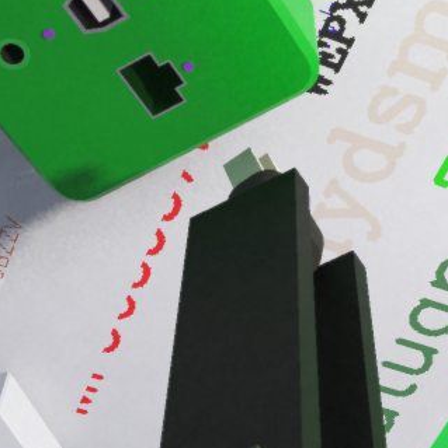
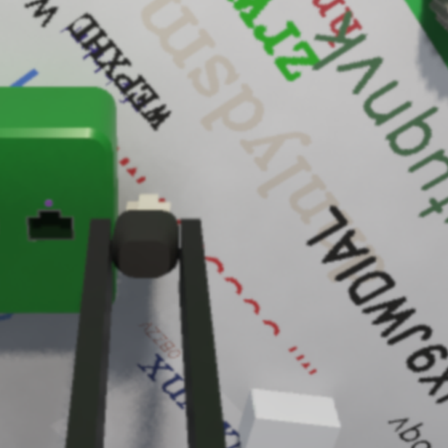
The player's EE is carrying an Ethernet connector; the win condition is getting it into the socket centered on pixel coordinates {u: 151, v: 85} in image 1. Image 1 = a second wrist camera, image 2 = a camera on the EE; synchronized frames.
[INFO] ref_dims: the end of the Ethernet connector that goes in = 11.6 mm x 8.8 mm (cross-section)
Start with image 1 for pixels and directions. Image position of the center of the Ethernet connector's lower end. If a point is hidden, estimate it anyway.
[250, 176]

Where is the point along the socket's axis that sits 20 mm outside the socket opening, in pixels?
[140, 141]

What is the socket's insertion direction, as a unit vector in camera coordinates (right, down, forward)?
[-0.03, -0.43, 0.90]

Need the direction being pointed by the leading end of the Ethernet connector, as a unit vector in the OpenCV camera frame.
[-0.25, -0.25, 0.93]

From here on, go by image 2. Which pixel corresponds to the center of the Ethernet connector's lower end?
[148, 213]

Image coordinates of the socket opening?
[50, 228]

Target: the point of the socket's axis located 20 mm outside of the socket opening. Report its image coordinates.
[41, 275]

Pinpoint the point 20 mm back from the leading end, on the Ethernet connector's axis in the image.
[146, 239]

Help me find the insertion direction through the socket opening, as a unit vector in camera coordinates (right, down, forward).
[-0.01, -0.42, 0.91]

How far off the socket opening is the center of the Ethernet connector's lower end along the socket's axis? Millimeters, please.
1.7 mm

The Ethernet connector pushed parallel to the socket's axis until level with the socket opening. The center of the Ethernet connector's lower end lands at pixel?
[148, 209]

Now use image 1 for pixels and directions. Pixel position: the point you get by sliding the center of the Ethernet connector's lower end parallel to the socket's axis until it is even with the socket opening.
[250, 171]

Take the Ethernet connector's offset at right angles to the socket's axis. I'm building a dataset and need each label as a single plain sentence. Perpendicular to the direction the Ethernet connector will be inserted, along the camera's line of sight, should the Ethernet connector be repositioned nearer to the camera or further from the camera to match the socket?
It should be repositioned nearer to the camera.

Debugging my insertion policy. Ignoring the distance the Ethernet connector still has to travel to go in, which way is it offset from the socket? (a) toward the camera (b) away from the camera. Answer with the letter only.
b

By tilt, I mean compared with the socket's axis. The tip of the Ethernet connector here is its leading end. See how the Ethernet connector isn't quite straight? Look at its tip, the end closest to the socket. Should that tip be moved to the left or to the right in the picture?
Right

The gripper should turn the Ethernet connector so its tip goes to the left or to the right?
So the tip goes to the right.

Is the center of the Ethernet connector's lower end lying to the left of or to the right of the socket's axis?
Right

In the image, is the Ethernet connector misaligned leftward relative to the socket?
No

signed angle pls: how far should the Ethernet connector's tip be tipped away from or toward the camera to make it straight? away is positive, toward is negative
-12°

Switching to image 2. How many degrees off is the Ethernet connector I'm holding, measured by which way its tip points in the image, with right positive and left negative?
4°

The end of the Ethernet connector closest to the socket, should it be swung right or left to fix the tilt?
It should be swung left.
